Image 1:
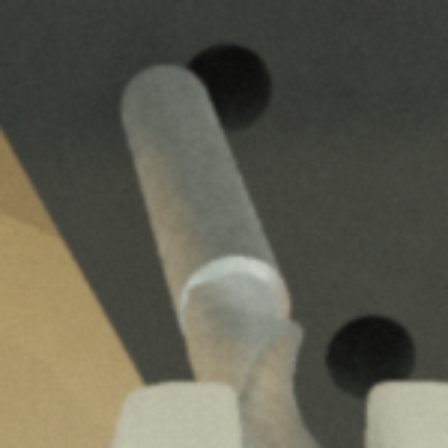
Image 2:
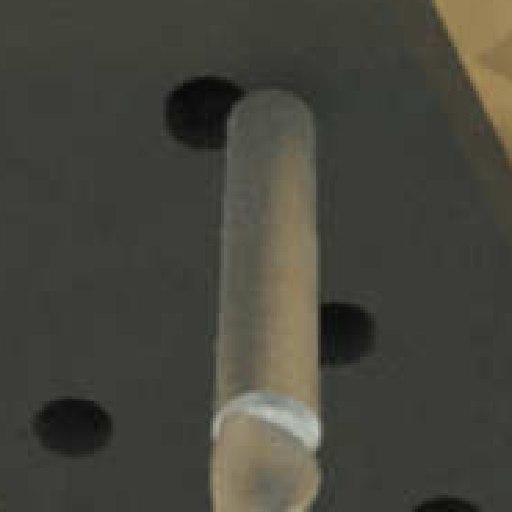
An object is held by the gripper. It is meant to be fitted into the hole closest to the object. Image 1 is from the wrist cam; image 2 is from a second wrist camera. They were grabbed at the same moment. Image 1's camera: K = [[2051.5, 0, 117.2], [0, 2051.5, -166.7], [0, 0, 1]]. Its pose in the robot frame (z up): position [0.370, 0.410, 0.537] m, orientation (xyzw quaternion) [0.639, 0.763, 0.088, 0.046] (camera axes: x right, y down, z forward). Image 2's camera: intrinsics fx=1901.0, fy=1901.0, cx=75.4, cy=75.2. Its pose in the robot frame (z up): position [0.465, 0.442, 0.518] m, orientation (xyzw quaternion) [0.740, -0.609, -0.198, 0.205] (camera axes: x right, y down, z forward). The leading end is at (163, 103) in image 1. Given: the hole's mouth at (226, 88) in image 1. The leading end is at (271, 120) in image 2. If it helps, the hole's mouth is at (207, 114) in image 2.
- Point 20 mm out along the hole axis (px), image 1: (266, 221)
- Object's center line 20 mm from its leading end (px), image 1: (213, 249)
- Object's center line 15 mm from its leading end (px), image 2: (268, 280)
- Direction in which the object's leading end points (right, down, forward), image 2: [0.09, -0.53, 0.85]
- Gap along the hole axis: 1 mm
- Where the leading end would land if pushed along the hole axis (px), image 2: (270, 109)
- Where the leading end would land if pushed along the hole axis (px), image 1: (162, 97)
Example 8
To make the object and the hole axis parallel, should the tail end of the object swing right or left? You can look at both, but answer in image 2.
Right
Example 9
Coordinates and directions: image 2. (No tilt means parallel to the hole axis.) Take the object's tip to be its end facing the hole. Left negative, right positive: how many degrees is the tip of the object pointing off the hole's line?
3°
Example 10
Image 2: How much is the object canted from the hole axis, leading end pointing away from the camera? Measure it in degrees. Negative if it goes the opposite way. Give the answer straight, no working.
1
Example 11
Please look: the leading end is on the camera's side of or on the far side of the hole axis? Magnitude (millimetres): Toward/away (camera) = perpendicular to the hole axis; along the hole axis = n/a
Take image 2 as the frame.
0 mm
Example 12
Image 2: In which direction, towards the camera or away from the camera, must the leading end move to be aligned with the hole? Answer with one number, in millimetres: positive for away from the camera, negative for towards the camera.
0
